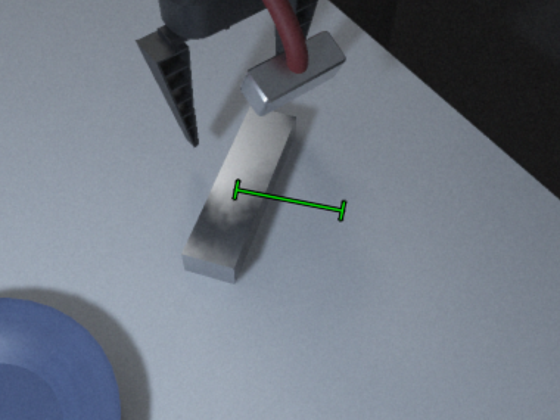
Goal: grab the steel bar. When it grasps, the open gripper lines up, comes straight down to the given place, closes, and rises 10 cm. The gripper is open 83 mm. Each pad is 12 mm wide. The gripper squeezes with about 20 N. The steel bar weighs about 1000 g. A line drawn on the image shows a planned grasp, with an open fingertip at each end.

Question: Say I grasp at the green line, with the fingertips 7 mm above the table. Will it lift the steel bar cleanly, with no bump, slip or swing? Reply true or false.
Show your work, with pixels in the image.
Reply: Open fingertips: [236, 189] and [342, 210]
Way in: a finger hits the steel bar at [237, 171].
Answer: false
